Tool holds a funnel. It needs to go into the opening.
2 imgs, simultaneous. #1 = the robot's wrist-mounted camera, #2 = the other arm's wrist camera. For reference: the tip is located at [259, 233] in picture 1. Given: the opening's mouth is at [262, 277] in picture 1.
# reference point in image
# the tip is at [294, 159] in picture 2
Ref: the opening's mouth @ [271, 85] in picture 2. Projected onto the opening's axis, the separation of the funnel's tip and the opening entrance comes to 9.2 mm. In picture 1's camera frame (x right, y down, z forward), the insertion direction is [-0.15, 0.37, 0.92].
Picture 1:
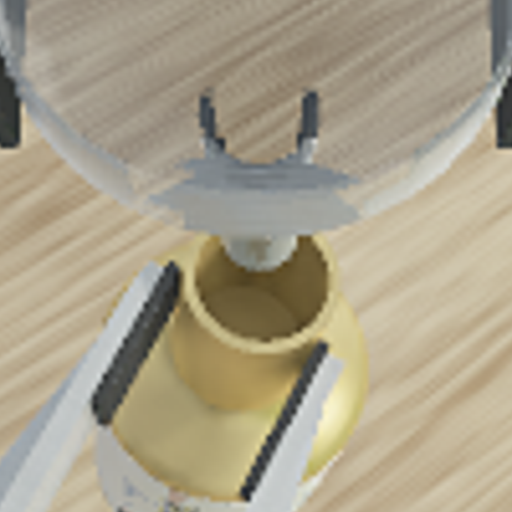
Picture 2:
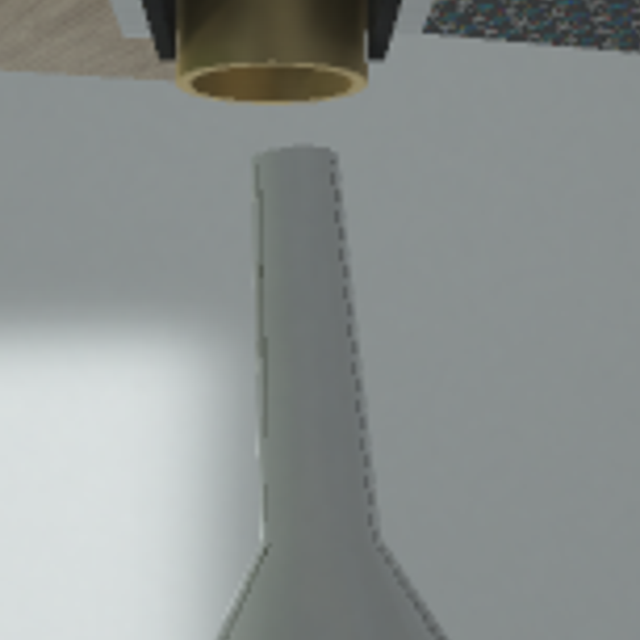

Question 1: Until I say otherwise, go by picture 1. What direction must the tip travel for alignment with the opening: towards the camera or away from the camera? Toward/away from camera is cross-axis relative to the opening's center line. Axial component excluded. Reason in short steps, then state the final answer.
Picture 1: tip at [259, 233], opening at [262, 277]
Picture 2: tip at [294, 159], opening at [271, 85]
Let g be the gap along the axis, d the offset away from picture 1's camera, and s the offset to the right in picture 1
s ≈ -2.4 mm
In picture 1 it looks 6.0 mm out along the axis: 0.37 g + 0.93 d + 0.01 s = 6.0
In picture 2 it looks 9.5 mm out along the axis: 0.98 g + 0.22 d + 0.04 s = 9.5
Solving: g = 9.2 mm, d = 2.8 mm
Answer: Towards

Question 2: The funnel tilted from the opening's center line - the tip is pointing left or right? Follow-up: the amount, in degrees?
Right, 5°

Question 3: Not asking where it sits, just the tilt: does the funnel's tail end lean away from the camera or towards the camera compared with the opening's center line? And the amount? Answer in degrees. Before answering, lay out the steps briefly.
If it were straight, the funnel would be seen about 24° from end-on
It's seen about 18° from end-on
Its tail end leans 24 - 18 = 6° towards the camera, so its tip points away from the camera
Answer: Towards, 6°

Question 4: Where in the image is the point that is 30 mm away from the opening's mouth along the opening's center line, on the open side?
[288, 197]

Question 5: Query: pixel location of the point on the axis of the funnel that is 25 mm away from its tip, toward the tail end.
[259, 175]

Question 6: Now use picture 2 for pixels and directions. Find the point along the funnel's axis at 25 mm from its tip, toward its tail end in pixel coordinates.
[308, 355]

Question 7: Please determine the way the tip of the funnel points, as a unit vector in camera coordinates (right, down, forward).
[-0.06, -0.96, 0.29]

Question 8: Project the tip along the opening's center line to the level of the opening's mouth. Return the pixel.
[294, 89]

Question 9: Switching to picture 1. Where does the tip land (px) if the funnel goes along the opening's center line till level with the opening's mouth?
[252, 256]
